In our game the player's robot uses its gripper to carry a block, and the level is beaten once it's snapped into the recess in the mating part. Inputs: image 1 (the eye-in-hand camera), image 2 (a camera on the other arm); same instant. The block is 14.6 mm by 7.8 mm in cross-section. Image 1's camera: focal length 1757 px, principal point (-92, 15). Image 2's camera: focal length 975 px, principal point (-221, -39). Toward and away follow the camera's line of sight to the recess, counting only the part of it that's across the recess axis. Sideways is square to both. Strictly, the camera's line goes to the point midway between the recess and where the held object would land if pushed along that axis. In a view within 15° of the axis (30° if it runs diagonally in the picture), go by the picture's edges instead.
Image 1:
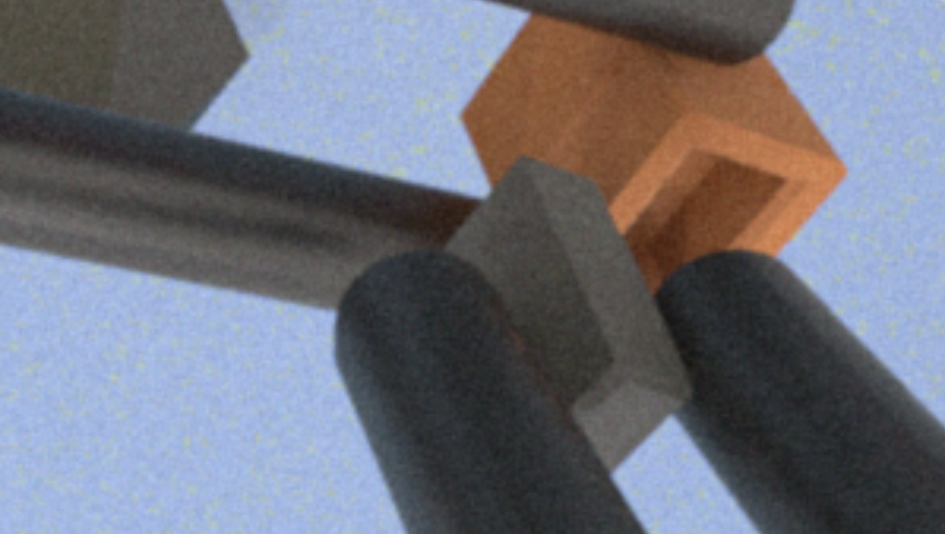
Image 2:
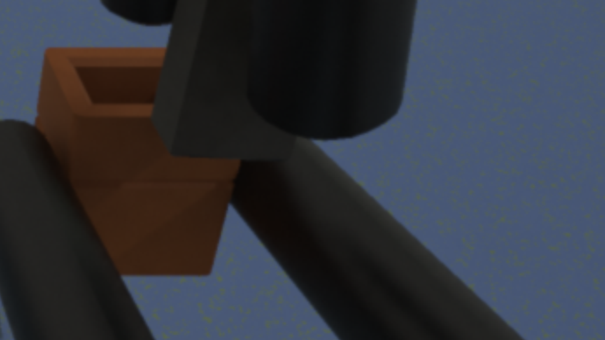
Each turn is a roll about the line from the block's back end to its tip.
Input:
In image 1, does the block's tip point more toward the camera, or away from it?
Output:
away
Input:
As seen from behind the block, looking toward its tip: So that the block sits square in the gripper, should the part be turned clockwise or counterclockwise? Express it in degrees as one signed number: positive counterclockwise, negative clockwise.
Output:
24.0
